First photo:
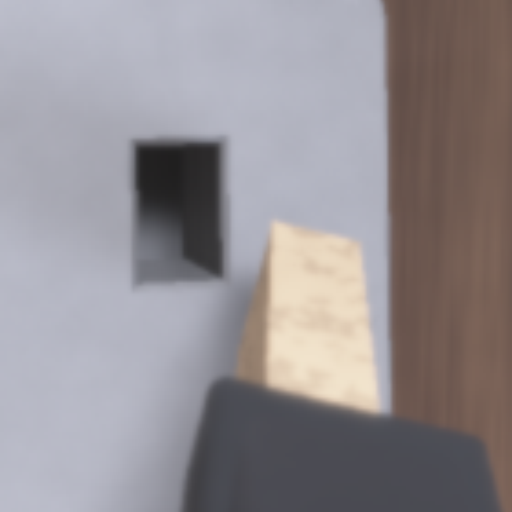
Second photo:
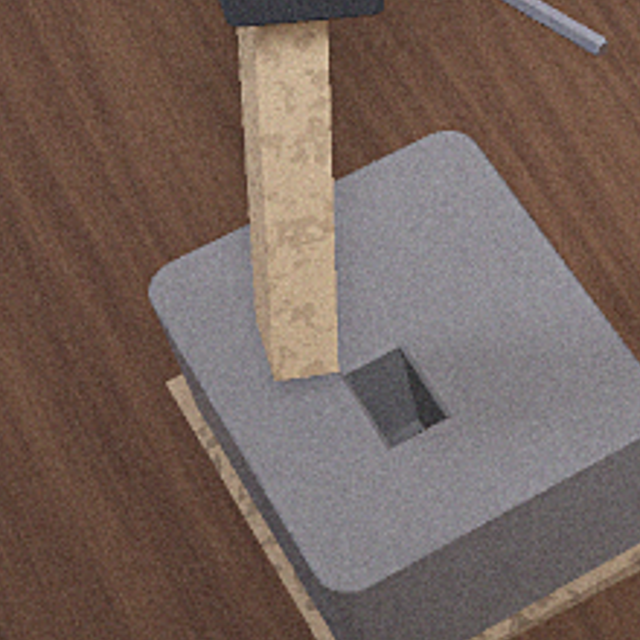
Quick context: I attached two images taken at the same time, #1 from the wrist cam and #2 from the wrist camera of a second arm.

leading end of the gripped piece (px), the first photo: (298, 297)
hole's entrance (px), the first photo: (180, 213)
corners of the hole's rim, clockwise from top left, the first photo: (136, 145), (222, 142), (224, 280), (139, 285)
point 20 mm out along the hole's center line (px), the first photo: (227, 234)
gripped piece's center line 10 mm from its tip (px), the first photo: (298, 337)
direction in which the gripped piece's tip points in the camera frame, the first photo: [0.00, -0.23, 0.97]
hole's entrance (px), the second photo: (394, 393)
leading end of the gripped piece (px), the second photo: (296, 345)
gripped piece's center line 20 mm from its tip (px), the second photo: (290, 221)
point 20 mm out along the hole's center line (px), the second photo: (371, 310)
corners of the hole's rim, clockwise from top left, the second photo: (343, 372), (398, 343), (446, 414), (390, 444)
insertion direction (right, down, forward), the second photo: [0.04, 0.51, 0.86]
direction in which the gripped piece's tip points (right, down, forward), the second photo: [-0.08, 0.76, 0.64]
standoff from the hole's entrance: 10 mm
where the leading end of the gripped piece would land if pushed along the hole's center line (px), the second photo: (310, 385)
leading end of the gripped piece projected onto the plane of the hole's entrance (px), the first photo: (270, 283)

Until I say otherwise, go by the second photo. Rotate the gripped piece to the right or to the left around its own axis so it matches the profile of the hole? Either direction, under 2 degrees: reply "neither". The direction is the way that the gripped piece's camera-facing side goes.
right

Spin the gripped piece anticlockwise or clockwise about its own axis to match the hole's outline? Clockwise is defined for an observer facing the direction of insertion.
anticlockwise

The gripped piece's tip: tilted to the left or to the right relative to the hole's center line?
left

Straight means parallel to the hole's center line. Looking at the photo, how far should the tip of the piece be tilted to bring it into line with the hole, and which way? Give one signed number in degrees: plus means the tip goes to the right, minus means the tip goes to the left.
12.2°

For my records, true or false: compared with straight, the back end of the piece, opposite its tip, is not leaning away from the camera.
False

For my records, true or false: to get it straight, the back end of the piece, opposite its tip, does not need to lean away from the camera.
True

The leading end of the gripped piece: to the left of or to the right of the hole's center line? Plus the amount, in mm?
11 mm left

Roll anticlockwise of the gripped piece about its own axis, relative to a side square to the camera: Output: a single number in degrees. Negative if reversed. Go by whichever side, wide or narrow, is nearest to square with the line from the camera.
9.3

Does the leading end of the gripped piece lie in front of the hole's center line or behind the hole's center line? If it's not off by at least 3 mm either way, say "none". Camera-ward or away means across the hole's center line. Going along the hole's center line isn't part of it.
behind

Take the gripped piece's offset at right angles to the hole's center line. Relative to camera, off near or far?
Far

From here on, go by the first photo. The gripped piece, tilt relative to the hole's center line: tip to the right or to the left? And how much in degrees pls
15.2 degrees right
